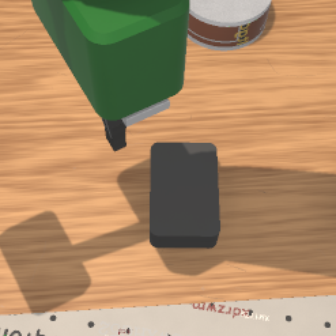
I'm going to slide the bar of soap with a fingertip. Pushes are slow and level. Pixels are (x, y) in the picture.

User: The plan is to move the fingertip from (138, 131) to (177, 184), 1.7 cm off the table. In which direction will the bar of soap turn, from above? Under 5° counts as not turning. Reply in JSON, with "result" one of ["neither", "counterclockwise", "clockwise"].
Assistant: {"result": "neither"}
